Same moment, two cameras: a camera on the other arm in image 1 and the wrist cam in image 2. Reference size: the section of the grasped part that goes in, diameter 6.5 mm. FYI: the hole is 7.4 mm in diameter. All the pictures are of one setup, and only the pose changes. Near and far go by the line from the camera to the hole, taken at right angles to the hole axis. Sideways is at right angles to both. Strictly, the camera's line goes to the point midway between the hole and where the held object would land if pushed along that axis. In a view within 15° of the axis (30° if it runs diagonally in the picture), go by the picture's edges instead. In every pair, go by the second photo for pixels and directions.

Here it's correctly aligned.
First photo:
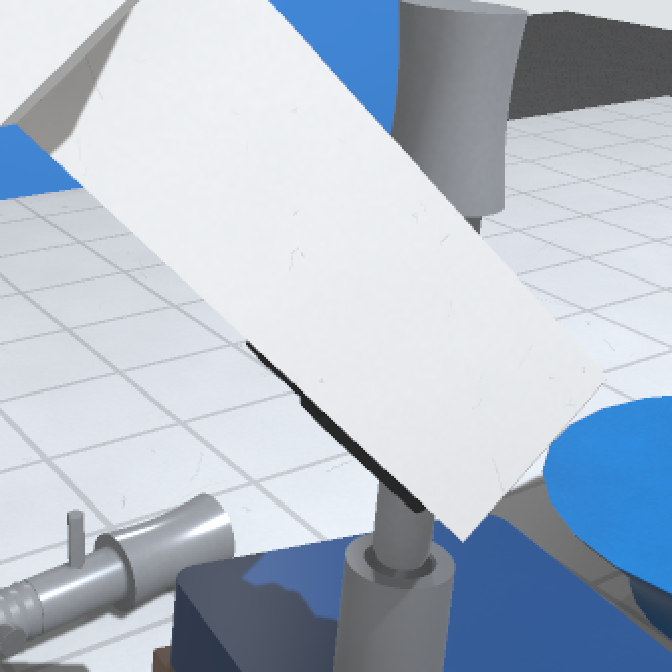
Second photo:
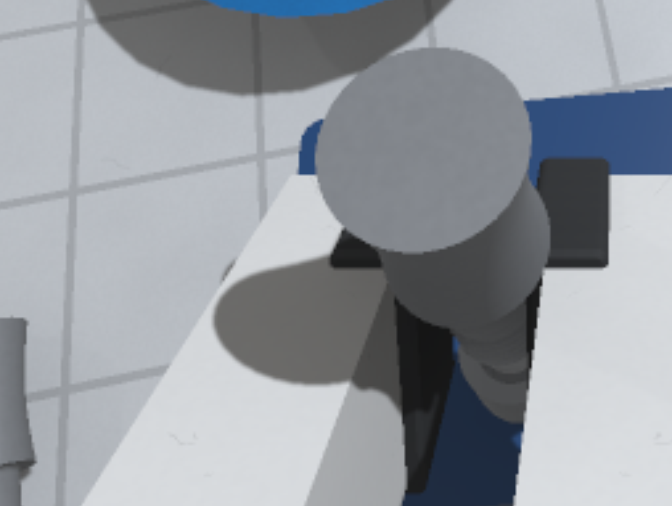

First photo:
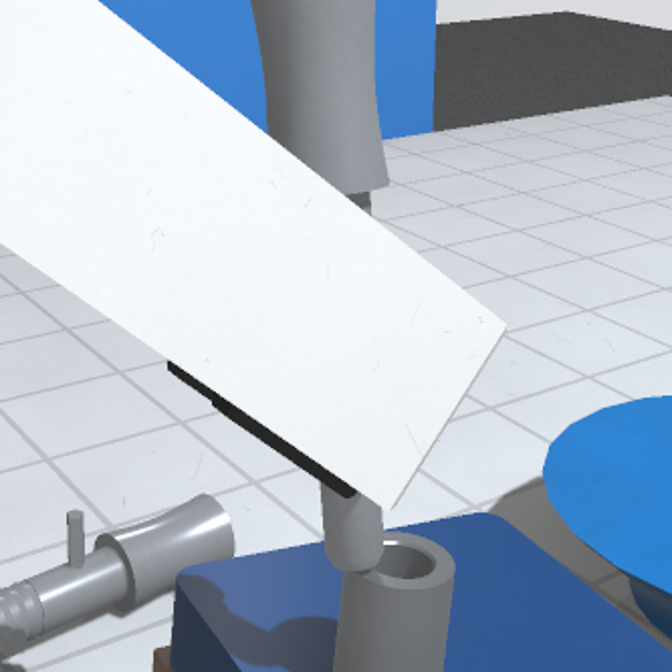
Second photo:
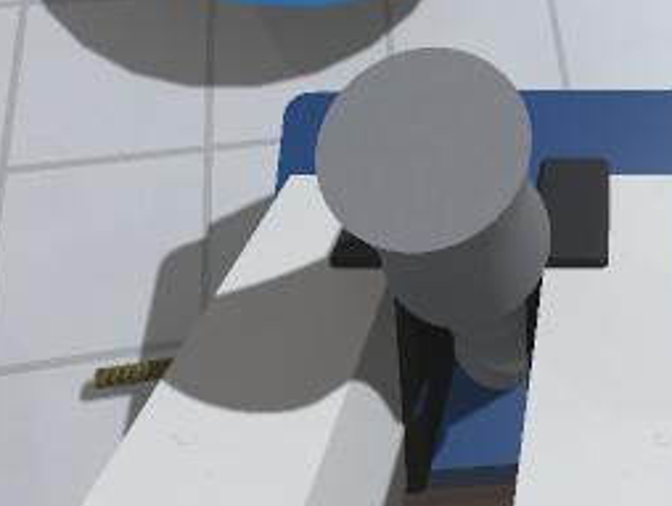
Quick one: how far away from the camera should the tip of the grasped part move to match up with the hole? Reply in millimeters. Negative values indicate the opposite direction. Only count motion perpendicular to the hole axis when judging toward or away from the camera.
5
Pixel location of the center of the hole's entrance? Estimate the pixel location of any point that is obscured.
(512, 297)

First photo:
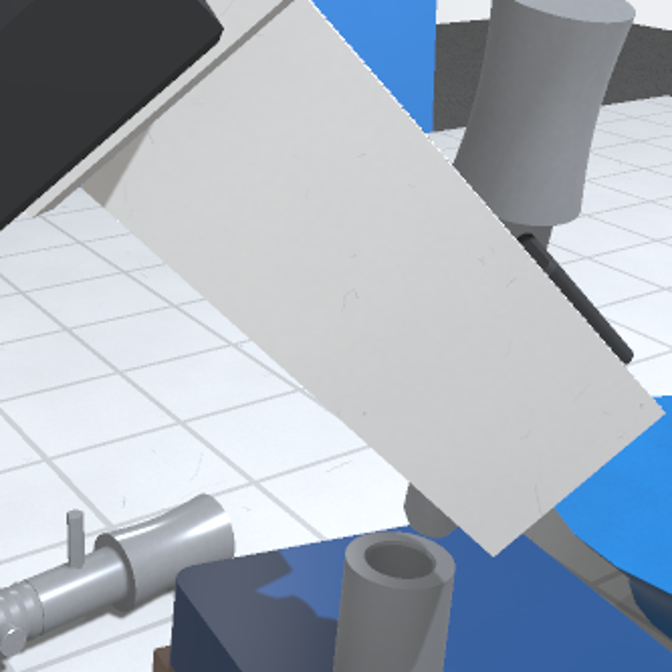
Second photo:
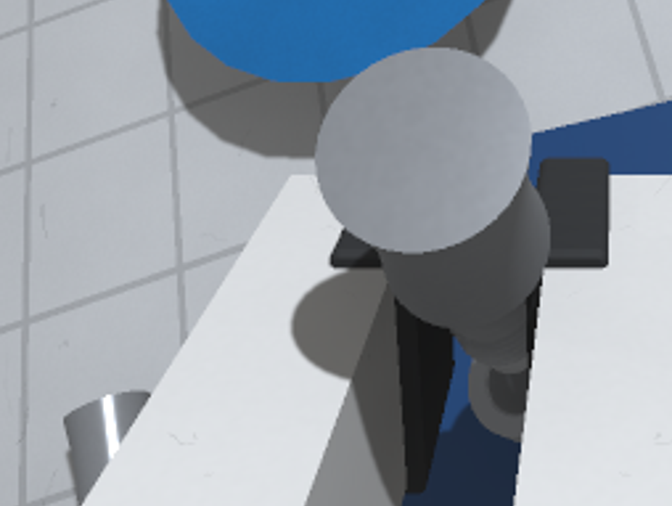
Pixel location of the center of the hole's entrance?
(518, 378)
